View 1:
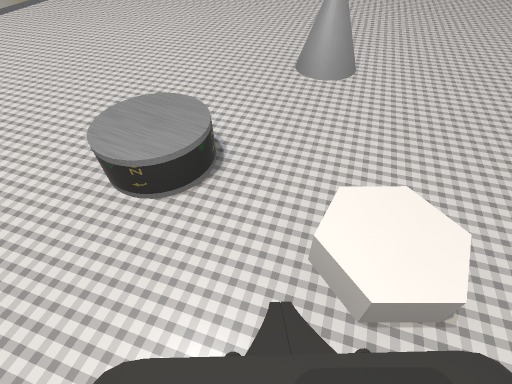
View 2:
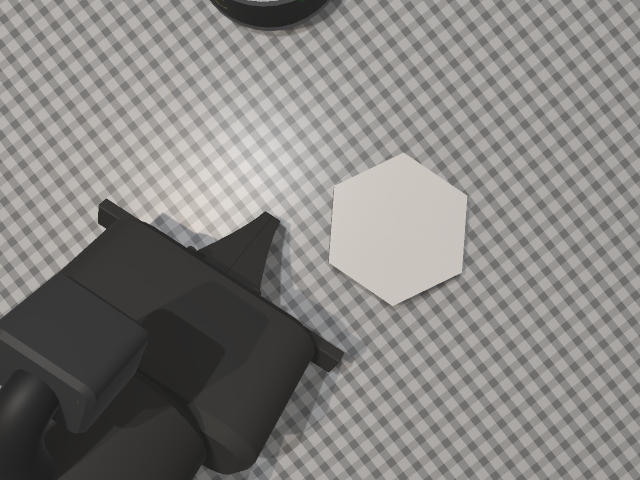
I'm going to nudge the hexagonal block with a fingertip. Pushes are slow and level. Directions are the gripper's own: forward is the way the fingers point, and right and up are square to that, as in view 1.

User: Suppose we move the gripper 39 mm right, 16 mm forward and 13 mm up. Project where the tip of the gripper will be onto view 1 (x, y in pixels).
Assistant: (353, 266)

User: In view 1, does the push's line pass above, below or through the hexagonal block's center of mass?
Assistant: Through it

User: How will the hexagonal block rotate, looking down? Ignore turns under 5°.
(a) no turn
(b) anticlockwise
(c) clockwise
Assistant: a
